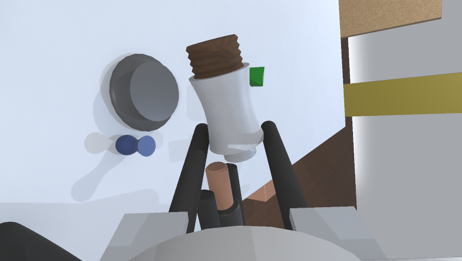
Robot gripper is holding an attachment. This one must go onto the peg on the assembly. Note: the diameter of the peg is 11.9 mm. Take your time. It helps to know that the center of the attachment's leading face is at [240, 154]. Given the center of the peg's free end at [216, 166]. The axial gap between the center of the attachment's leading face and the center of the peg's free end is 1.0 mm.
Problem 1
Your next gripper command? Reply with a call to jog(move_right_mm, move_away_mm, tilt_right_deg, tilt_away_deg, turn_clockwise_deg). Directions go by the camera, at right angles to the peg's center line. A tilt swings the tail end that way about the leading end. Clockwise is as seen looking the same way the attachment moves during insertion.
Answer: jog(-13.9, -6.6, 6, -1, 0)
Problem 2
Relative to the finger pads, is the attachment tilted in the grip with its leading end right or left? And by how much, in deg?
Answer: Right, 11°
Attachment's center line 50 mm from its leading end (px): [217, 63]
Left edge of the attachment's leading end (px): [224, 158]
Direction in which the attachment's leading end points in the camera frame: [0.24, 0.90, 0.36]
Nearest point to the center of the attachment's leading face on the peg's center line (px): [215, 164]
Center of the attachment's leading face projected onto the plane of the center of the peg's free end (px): [240, 155]
